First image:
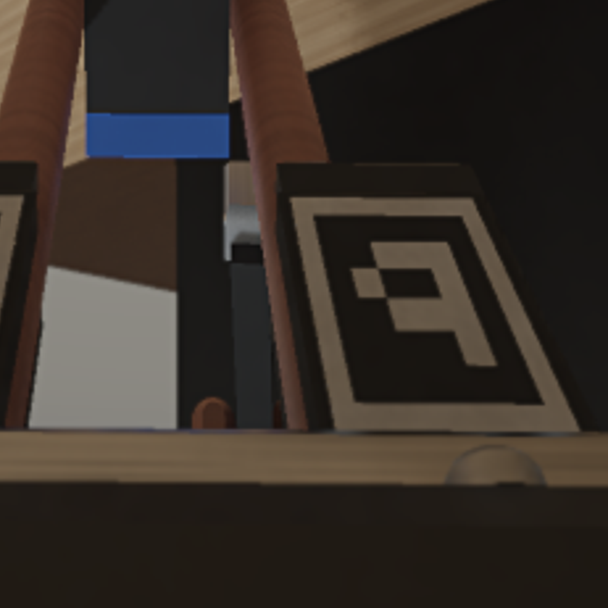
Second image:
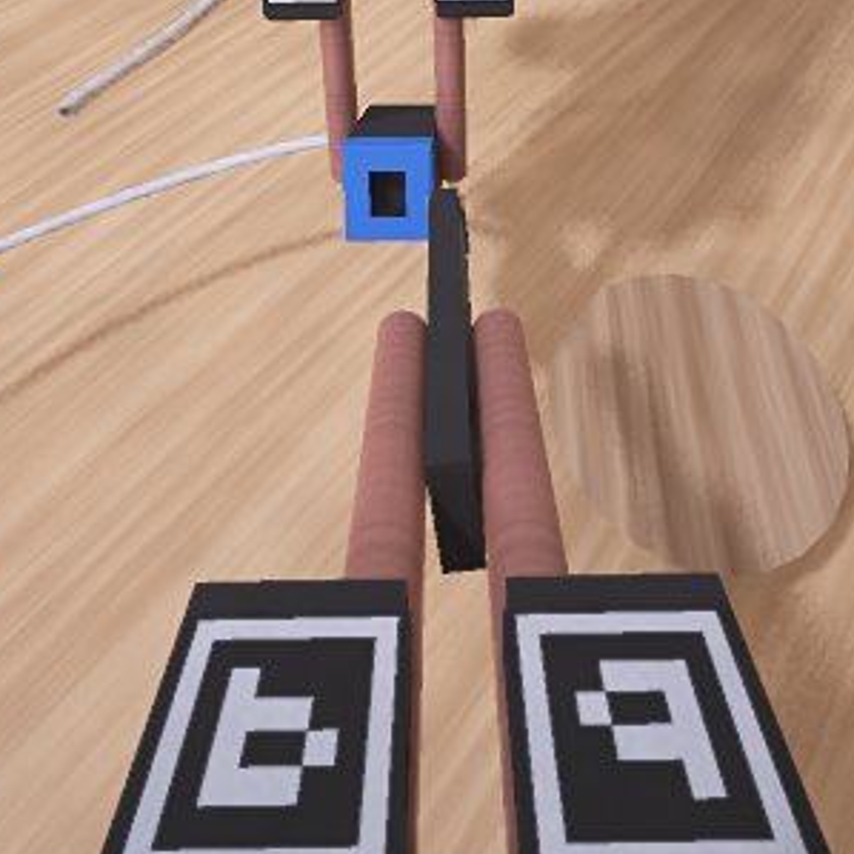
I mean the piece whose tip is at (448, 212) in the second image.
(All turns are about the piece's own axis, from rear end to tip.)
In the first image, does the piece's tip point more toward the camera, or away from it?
toward
